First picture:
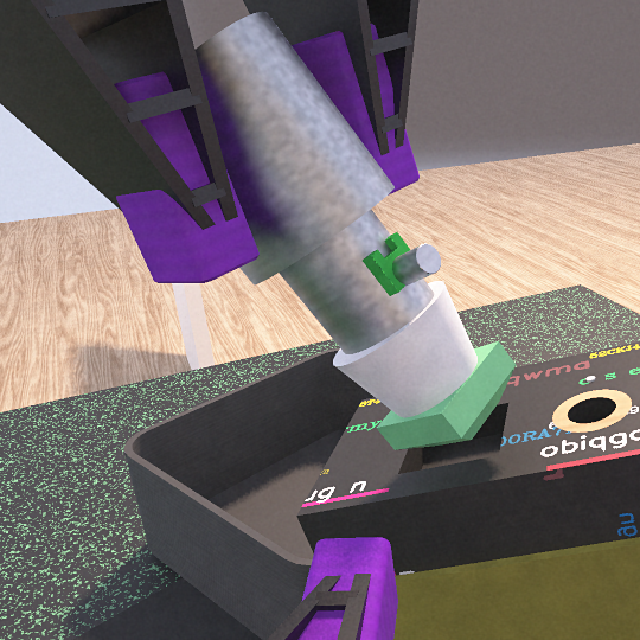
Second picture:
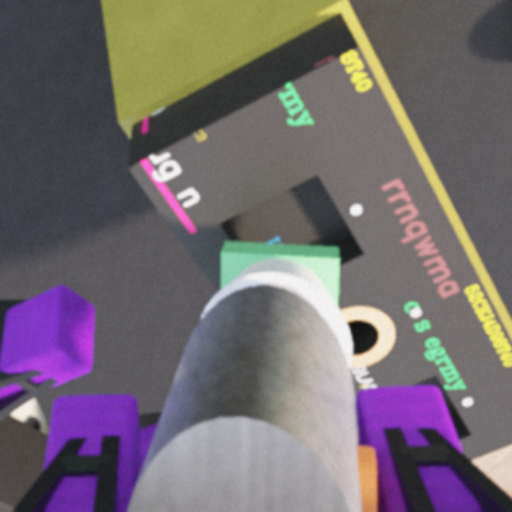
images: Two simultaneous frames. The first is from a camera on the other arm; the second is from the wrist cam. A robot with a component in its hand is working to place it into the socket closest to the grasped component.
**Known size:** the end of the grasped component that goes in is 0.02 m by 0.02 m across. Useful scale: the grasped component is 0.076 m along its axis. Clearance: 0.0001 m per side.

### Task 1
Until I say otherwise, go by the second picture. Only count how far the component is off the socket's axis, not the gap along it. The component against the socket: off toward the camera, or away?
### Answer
away
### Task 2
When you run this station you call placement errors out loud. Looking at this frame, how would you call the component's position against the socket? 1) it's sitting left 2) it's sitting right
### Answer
1
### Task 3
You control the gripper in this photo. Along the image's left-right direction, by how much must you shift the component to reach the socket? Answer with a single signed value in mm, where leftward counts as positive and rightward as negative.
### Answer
-4 mm
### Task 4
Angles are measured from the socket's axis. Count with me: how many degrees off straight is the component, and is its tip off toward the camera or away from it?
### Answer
17 degrees, away from the camera.
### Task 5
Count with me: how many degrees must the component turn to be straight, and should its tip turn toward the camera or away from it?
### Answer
17 degrees, toward the camera.
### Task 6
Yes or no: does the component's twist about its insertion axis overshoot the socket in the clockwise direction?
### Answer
Yes
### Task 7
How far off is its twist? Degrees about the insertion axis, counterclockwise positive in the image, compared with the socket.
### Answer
-29
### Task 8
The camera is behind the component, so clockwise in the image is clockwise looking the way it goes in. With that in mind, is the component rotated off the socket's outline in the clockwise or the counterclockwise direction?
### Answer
It's rotated off in the clockwise direction.
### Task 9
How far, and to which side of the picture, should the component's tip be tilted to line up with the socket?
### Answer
7° to the left
